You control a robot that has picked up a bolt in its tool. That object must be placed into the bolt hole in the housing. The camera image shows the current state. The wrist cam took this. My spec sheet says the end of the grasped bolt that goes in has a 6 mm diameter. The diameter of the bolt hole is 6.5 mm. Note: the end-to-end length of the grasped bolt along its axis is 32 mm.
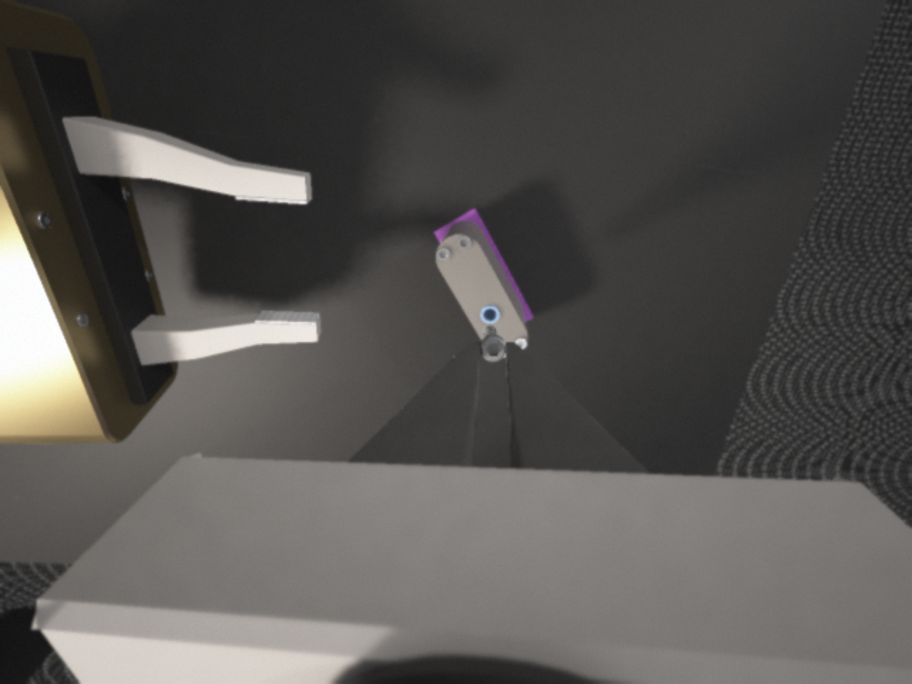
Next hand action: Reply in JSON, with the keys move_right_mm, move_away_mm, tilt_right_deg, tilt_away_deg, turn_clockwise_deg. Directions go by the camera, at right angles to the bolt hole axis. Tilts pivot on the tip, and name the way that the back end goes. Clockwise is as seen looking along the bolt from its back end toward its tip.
{"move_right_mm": -0.1, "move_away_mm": 1.0, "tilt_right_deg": -3, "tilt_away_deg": 12, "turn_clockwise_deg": 0}
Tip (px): (489, 332)
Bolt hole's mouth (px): (490, 314)
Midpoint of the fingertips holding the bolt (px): (493, 346)
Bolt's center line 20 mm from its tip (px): (492, 342)
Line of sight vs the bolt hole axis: 22 degrees
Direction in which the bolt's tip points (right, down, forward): [0.05, -0.21, 0.98]
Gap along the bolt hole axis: 23 mm
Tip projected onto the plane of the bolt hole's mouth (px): (490, 312)
